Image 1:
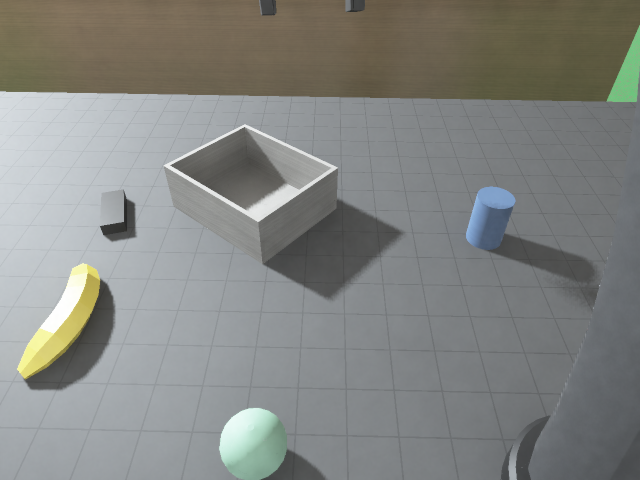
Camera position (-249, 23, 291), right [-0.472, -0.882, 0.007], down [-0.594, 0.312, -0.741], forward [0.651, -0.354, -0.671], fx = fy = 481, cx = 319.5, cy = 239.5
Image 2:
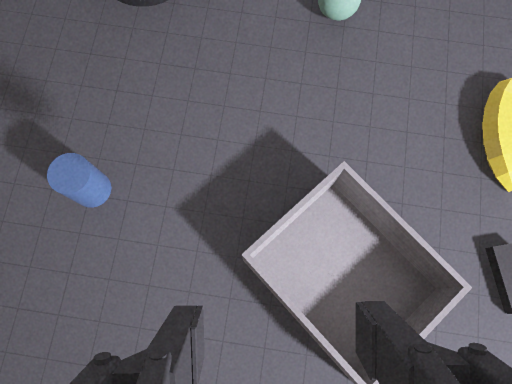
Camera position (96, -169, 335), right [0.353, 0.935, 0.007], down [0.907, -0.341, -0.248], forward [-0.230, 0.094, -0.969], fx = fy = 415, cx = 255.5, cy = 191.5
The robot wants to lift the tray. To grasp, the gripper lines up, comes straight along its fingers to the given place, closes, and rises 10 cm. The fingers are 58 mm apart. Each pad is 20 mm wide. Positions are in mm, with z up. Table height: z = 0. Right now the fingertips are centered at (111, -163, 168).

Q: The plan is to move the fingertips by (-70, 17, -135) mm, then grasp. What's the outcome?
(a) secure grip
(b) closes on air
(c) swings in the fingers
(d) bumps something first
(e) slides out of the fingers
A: d
